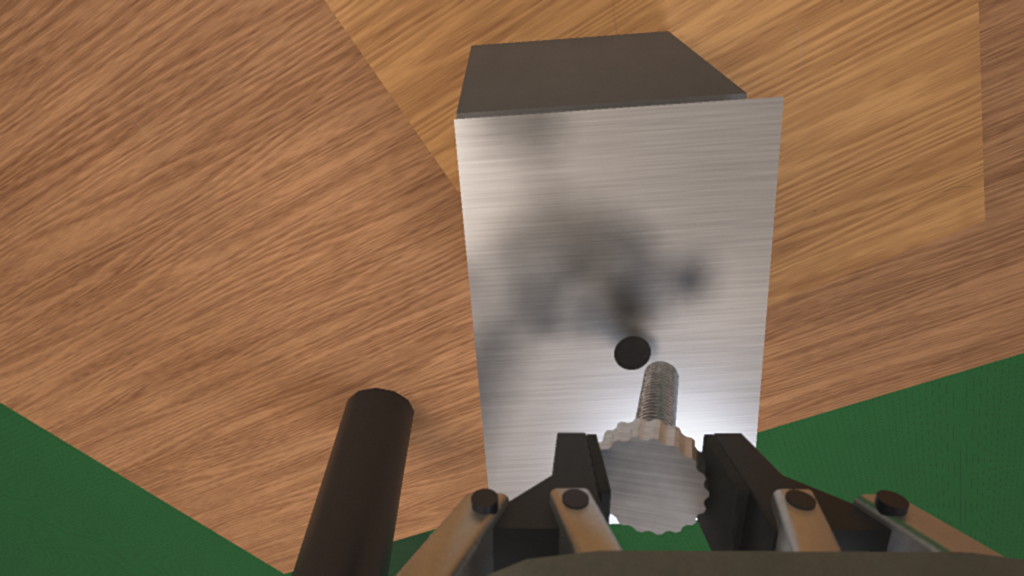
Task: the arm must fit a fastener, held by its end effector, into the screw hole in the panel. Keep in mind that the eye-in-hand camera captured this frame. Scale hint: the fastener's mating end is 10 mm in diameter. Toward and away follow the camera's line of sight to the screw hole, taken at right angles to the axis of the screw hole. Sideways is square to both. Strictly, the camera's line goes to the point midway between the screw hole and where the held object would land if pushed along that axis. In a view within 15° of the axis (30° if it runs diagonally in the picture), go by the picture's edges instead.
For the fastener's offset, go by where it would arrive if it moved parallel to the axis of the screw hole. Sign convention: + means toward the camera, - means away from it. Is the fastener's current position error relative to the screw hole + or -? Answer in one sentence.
The error is -.
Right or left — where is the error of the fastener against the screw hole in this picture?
Right
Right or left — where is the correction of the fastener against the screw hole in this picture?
Left
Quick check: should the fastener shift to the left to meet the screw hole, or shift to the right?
It should shift to the left.
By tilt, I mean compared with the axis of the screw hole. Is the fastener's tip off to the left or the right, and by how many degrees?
The right, 17°
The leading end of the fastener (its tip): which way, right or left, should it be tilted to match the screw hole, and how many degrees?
Left, 17°
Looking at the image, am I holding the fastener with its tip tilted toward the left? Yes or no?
No
